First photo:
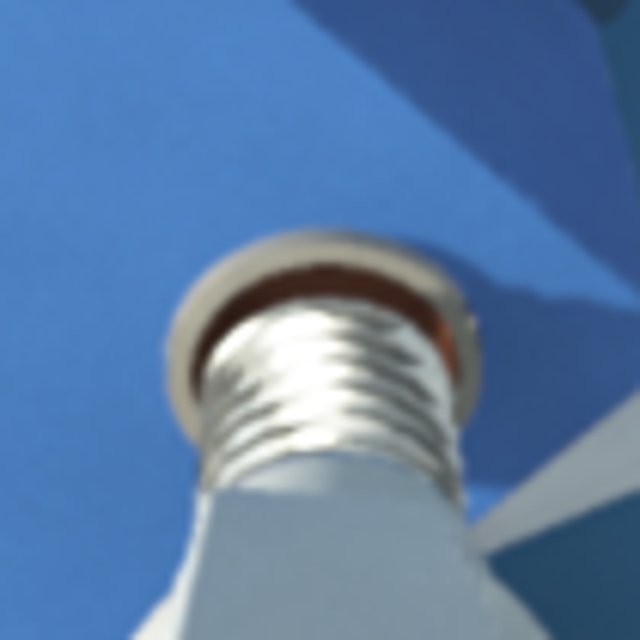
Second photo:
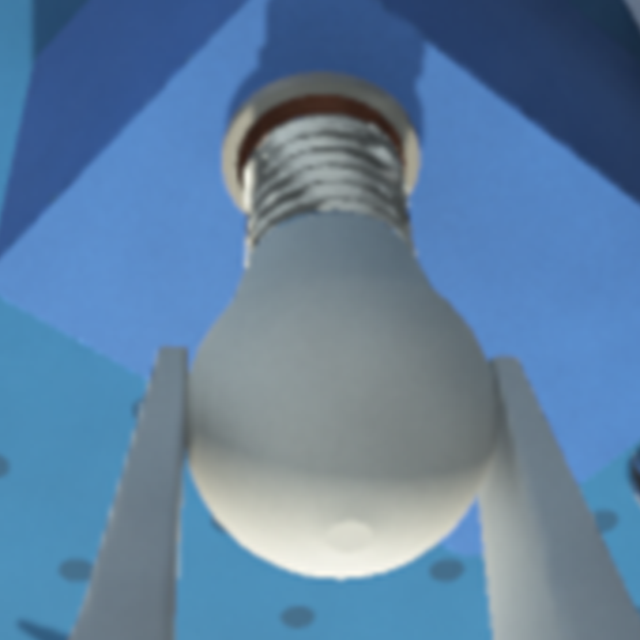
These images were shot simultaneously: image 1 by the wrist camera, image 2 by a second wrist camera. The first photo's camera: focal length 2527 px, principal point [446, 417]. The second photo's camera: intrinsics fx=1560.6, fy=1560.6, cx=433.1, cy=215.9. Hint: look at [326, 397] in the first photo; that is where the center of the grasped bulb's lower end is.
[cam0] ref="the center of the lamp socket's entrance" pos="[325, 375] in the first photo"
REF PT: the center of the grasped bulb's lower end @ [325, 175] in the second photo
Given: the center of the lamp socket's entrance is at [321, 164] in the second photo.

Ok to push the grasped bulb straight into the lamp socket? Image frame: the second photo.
Yes. It's lined up and straight, so guide it straight in.
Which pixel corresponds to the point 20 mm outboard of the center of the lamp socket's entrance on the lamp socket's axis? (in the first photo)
[338, 571]
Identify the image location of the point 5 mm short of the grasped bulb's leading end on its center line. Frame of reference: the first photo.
[328, 444]
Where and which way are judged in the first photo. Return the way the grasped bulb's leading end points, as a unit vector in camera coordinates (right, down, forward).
[-0.06, -0.61, 0.79]
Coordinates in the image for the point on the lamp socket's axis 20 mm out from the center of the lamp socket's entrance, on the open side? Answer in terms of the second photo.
[327, 287]
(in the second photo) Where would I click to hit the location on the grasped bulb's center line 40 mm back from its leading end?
[343, 460]
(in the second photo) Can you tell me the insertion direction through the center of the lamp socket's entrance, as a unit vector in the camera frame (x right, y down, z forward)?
[-0.09, -0.61, 0.79]
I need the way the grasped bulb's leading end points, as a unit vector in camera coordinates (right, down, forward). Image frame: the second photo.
[-0.09, -0.62, 0.78]
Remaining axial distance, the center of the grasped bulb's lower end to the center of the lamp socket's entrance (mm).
2.0 mm
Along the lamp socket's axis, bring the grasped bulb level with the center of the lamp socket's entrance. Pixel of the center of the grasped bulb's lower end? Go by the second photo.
[324, 164]
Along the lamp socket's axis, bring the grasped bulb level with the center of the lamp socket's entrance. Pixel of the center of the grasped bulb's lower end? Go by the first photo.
[325, 379]
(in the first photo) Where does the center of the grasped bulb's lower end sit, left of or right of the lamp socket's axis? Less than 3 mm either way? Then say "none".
none
